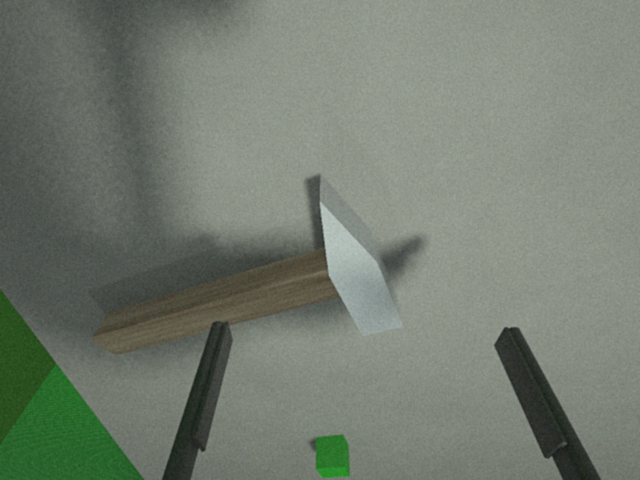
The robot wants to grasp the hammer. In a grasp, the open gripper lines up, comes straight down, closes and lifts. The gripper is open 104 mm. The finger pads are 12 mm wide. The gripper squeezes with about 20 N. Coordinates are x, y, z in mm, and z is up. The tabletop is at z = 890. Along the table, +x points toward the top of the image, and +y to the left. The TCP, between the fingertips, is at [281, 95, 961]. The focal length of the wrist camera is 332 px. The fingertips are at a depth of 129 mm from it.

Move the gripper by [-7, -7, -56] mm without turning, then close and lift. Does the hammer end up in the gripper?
Yes

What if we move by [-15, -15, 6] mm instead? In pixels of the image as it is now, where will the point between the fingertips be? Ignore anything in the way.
[401, 369]

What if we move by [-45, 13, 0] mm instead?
[329, 390]
